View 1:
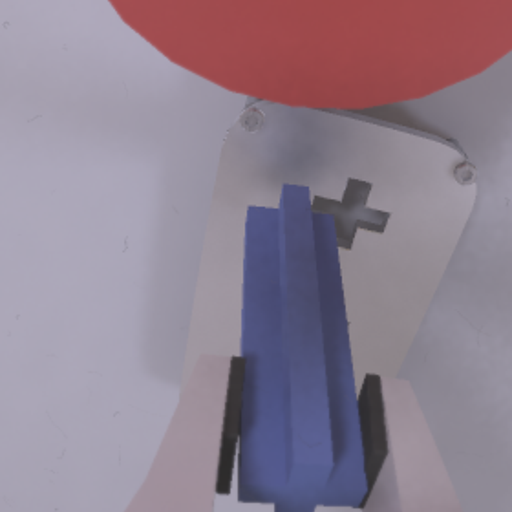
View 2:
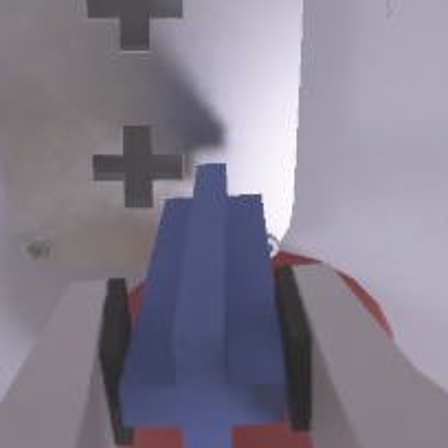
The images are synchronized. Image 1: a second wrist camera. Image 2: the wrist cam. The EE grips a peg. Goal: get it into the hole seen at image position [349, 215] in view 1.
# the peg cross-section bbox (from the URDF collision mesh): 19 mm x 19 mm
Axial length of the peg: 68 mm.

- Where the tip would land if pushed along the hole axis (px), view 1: (290, 192)
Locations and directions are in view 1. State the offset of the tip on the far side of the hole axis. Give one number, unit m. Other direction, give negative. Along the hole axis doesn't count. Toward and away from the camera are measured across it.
-0.0072
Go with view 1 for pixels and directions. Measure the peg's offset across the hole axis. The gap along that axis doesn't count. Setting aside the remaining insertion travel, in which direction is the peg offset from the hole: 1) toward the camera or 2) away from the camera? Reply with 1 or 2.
1
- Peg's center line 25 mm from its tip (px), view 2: (211, 259)
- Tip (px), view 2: (214, 209)
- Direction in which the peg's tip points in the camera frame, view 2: [0.02, -0.19, 0.98]
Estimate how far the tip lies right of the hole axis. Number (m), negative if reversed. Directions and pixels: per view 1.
-0.0142
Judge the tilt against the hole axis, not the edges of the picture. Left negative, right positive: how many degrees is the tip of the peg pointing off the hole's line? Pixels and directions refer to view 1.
-2°
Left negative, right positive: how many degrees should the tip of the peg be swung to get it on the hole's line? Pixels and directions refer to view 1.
2°
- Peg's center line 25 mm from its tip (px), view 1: (292, 296)
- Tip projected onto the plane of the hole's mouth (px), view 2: (210, 179)
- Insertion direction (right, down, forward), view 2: [-0.05, -0.32, 0.95]
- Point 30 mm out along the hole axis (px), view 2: (131, 236)
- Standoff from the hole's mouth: 0.0144 m
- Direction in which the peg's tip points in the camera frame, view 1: [-0.05, -0.79, 0.61]
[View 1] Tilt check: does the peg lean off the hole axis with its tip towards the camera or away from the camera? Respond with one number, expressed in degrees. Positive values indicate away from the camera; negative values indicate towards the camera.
-9
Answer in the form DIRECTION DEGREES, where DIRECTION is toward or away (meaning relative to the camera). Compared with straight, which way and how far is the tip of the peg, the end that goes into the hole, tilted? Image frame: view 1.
toward 9
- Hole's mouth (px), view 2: (137, 168)
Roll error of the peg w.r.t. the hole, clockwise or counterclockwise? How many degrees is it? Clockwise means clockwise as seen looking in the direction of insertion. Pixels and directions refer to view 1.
4° counterclockwise
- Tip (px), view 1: (289, 220)
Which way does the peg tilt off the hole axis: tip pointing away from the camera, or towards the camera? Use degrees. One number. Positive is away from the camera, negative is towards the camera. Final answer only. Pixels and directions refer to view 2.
8
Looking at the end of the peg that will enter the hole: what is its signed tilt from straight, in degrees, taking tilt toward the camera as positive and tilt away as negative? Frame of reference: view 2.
-8°
